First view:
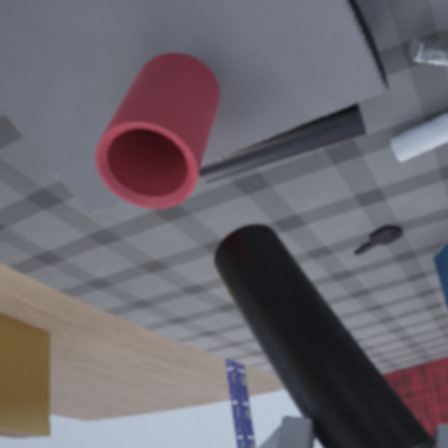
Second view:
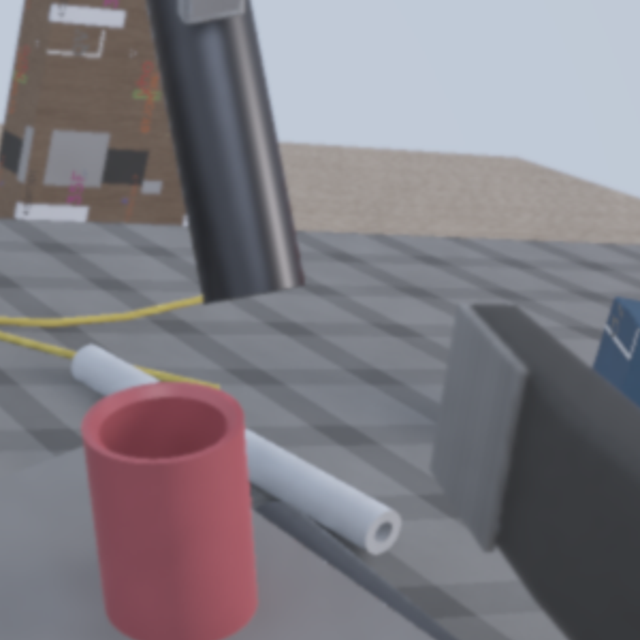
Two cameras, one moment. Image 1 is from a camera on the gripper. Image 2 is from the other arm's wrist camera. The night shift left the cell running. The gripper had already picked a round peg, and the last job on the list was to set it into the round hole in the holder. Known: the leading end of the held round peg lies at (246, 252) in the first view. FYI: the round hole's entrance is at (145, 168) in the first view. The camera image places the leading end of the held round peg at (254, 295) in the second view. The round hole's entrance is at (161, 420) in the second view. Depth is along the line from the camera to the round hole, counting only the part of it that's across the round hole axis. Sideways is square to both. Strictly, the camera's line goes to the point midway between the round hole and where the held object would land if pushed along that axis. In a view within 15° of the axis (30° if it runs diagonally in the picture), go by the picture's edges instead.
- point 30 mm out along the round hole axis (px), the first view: (116, 245)
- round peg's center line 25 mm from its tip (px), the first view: (284, 311)
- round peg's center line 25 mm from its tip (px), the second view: (231, 175)
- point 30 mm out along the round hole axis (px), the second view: (147, 280)
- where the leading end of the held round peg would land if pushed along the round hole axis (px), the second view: (257, 337)
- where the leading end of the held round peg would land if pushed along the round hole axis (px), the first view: (249, 228)
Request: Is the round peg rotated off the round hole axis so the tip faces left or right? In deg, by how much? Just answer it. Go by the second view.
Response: 6° right
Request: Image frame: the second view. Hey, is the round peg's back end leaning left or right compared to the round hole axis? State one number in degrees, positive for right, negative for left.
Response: -6
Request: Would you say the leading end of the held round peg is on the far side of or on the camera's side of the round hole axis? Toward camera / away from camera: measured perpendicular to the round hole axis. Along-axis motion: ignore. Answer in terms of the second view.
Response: far side
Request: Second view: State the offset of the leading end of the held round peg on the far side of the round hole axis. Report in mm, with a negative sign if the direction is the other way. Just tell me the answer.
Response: 31
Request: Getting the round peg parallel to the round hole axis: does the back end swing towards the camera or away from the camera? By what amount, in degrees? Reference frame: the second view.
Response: 27° towards
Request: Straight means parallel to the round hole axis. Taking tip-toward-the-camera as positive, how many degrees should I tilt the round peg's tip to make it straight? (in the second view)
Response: -27 degrees
